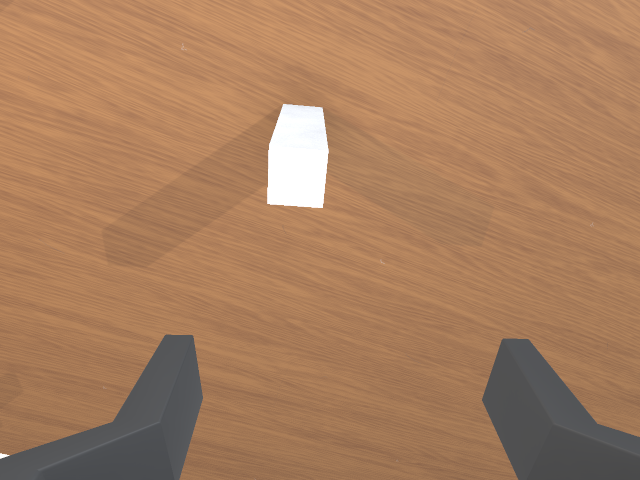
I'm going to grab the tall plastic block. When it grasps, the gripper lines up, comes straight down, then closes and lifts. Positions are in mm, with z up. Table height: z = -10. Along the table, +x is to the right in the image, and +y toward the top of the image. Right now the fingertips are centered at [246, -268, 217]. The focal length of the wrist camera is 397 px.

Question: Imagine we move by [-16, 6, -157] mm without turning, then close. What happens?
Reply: It's held firmly, and lifts cleanly.

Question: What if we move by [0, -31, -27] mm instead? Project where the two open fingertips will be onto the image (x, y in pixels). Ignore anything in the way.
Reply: [232, 374] and [440, 376]

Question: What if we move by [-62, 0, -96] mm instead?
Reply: [111, 204] and [267, 208]

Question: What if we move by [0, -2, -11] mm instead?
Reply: [209, 343] and [473, 345]

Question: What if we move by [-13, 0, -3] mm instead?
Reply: [147, 359] and [433, 361]

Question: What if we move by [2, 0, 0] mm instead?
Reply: [207, 368] and [500, 371]

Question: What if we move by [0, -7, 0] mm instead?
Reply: [202, 388] and [485, 390]

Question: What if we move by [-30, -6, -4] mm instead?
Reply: [85, 376] and [363, 378]

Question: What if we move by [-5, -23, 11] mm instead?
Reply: [180, 474] and [469, 474]
